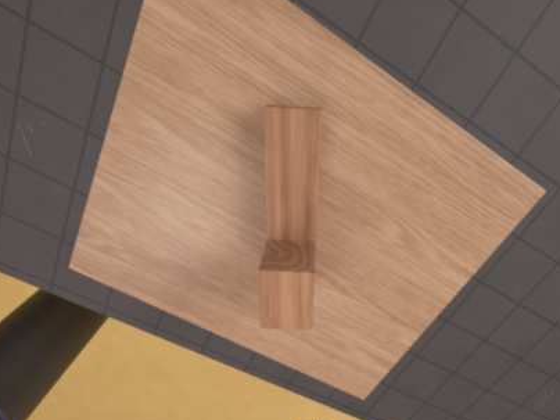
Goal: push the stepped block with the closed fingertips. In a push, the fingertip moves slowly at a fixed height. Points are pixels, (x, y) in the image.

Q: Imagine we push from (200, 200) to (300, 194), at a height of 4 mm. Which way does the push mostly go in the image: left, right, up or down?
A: right

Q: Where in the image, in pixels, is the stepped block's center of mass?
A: (290, 248)

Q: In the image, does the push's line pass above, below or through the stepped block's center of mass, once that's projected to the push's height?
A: Above it

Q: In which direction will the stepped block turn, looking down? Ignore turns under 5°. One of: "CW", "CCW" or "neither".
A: CW
